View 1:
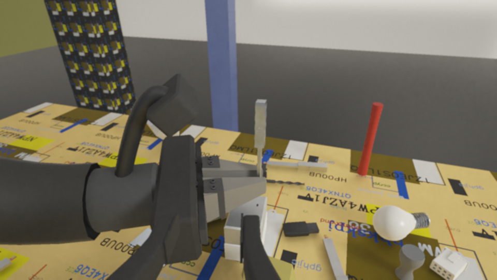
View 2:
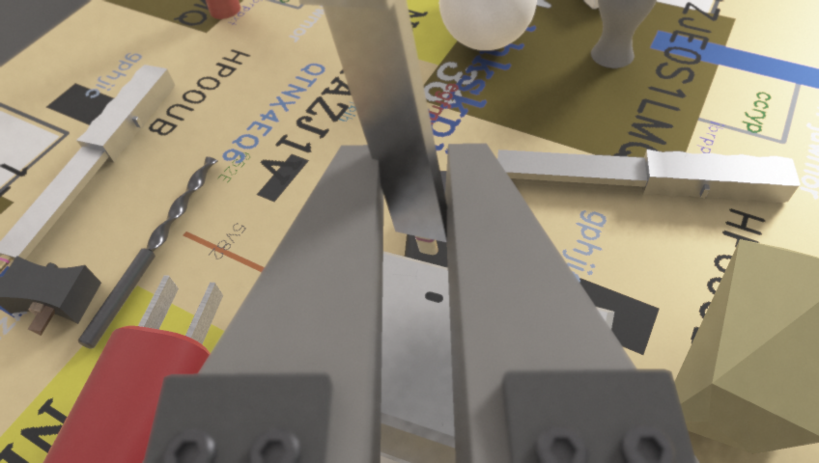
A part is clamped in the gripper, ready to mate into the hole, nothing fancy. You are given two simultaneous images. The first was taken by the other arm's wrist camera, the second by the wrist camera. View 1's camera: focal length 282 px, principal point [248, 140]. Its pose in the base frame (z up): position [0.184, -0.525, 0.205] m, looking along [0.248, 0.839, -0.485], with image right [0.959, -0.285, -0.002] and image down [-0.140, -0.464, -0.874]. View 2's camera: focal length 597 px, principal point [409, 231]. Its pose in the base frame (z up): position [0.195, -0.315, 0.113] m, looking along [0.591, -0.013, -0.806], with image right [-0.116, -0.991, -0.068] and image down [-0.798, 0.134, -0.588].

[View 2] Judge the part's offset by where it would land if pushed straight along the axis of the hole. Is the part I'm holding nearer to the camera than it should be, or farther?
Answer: It's farther than it should be.
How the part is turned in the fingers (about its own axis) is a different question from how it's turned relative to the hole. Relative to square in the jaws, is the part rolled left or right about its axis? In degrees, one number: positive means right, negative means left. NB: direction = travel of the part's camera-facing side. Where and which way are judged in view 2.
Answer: -22
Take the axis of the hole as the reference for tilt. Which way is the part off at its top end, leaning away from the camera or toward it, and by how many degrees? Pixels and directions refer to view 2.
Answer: Away from the camera, 2°
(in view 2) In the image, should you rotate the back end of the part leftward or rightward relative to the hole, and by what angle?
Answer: Rightward, 6°
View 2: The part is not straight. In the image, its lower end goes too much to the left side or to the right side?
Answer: right
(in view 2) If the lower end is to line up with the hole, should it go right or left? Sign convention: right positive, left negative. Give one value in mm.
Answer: 0.4
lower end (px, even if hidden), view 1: [258, 193]
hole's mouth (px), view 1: [257, 205]
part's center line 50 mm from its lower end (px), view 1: [259, 146]
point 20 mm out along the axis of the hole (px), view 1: [257, 189]
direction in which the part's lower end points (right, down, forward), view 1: [-0.01, 0.92, 0.38]
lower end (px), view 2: [428, 250]
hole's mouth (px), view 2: [434, 297]
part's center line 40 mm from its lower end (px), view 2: [380, 66]
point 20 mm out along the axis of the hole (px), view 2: [429, 238]
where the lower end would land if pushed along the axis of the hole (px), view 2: [431, 292]
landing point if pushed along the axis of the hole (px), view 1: [258, 204]
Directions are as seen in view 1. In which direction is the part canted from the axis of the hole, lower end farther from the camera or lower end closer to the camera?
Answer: closer
